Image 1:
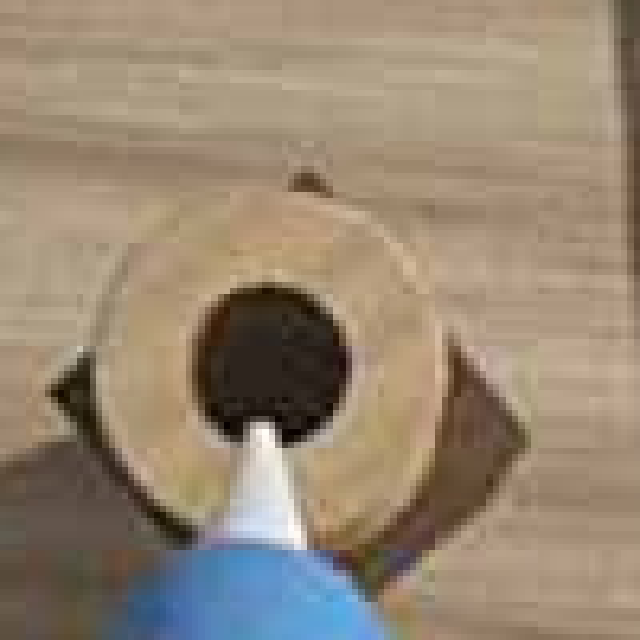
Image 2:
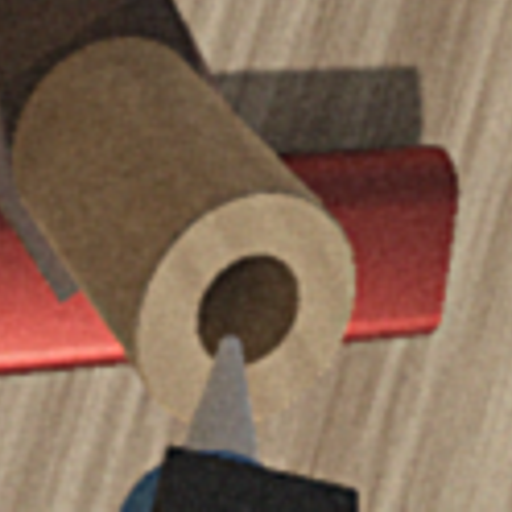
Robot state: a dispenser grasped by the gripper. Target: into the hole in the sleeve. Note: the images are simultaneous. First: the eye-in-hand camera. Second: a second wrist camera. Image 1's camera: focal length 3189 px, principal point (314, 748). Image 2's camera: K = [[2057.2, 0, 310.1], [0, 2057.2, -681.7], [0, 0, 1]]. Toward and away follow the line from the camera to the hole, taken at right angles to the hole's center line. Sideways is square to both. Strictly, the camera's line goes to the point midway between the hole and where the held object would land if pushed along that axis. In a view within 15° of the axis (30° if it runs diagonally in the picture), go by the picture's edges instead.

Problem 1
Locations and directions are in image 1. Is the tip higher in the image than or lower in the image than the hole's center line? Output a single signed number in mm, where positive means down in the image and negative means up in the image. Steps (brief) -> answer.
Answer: Tip at (259, 438), hole at (267, 366)
Gap along the axis ≈ 7.6 mm
Pushed straight in, it lands at (264, 445)
Its miss has a component of 79.1 px down in the image
Scale that way ≈ 14.65 px/mm
Offset = 79.1 / 14.65 = 5.4 mm
=> 5.4
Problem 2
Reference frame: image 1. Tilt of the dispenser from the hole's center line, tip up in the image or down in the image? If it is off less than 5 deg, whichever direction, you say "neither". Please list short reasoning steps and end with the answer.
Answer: Tip at (259, 438)
20 mm back along its center line: (250, 563)
If it were straight, that would be at (245, 414)
The difference has a component of 146.6 px down in the image
At about 16.65 px/mm, that's 146.6 / 16.65 = 8.8 mm
Its back end leans asin(8.8 / 20) = 26° that way, so its tip points up in the image
=> Up
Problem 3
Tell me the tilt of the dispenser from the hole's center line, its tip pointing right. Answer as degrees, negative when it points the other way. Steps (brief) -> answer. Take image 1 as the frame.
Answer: Tip at (259, 438)
20 mm back along its center line: (250, 563)
If it were straight, that would be at (245, 414)
The difference has a component of 3.8 px right
At about 16.6 px/mm, that's 3.8 / 16.6 = 0.2 mm
Its back end leans asin(0.2 / 20) = 1° that way, so its tip points left
=> -1
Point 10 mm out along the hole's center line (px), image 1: (261, 352)
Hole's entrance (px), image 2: (248, 309)
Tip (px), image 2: (230, 346)
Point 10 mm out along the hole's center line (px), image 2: (290, 361)
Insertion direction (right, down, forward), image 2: [-0.43, -0.06, 0.90]
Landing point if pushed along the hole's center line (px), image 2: (200, 307)
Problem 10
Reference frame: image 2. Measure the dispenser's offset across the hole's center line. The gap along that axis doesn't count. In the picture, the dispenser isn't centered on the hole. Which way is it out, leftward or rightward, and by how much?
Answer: Leftward, 3.5 mm
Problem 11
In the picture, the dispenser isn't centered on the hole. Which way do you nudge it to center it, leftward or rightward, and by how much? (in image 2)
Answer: Rightward, 3.5 mm
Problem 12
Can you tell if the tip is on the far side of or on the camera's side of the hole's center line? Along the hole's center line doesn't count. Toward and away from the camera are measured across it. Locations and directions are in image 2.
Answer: Camera's side
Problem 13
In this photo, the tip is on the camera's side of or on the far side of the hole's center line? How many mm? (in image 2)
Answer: Camera's side, 4.1 mm
